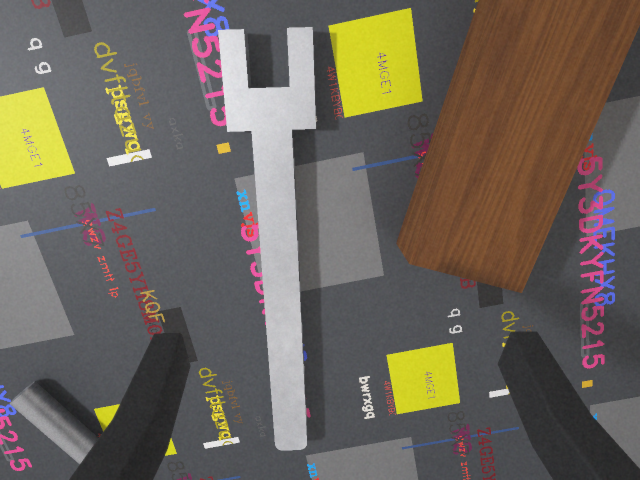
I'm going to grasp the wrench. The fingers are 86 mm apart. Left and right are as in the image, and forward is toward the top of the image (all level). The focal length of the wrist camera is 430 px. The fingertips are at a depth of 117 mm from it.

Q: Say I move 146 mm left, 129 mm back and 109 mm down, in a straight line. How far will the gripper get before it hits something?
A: All the way
